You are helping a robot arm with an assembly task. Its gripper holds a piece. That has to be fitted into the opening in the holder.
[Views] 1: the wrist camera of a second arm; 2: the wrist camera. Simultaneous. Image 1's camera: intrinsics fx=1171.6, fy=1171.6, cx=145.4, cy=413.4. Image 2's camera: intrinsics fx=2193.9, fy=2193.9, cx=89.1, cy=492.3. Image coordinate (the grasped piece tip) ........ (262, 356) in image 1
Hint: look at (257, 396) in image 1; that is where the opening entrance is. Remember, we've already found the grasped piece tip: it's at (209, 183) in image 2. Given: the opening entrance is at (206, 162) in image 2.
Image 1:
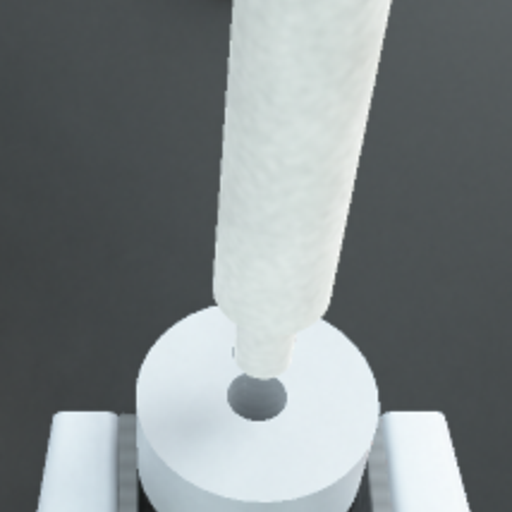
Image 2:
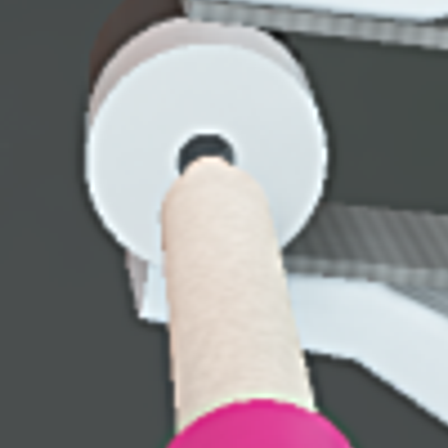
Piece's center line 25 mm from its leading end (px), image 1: (301, 73)
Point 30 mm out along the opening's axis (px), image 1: (301, 73)
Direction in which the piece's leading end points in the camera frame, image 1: [0.00, 0.55, 0.83]
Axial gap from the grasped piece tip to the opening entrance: 5 mm
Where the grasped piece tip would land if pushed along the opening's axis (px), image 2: (206, 162)
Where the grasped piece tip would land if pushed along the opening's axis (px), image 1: (257, 396)

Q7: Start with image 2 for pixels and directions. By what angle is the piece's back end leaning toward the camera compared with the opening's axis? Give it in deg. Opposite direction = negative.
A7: 0

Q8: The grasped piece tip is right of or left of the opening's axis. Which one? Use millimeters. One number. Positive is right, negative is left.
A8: 0

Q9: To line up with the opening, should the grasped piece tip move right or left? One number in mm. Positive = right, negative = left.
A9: 0
